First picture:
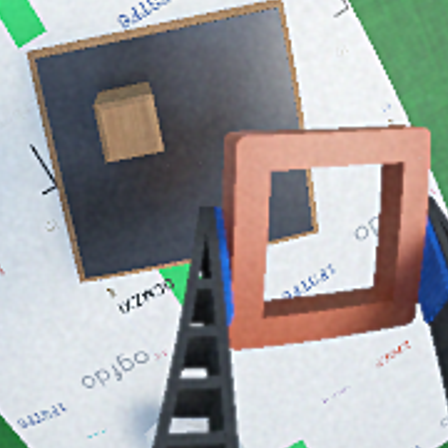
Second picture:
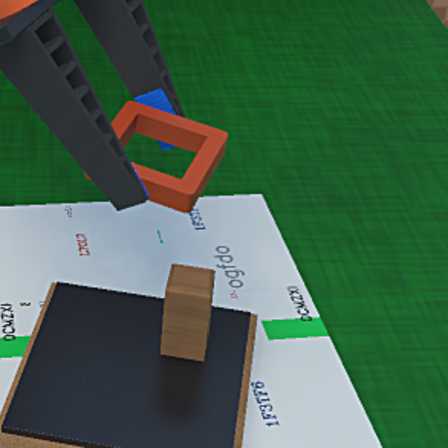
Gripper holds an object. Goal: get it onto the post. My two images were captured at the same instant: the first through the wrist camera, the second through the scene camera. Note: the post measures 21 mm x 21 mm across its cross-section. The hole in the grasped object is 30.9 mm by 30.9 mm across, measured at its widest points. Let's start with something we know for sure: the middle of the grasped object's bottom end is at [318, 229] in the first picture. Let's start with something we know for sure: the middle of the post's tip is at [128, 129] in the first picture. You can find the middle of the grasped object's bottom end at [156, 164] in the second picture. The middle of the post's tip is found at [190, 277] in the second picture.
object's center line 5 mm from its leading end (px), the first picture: [327, 234]
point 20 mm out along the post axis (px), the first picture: [129, 141]
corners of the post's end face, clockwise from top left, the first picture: [100, 110], [148, 101], [157, 147], [110, 157]
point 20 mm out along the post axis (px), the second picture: [194, 242]
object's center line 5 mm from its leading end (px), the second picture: [157, 154]
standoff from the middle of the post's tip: 83.5 mm
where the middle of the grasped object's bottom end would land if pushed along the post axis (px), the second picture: [144, 326]
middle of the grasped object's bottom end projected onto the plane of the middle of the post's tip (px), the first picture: [245, 147]
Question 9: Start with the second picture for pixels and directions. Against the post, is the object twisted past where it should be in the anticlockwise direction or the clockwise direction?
clockwise
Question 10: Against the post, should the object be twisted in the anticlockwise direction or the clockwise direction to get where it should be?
anticlockwise
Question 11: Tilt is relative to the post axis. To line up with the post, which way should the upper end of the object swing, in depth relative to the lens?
Away from the lens
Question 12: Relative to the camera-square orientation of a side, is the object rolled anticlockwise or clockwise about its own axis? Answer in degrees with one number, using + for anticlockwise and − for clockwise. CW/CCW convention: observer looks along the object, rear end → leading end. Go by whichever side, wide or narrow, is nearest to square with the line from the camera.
-16
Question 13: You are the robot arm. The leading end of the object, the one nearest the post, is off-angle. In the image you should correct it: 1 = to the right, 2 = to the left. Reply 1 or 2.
1
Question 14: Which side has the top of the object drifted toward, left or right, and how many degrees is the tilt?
Right, 4°
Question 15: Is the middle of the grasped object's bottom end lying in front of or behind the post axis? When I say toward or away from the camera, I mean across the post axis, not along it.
in front
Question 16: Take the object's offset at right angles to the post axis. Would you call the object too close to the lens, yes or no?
Yes
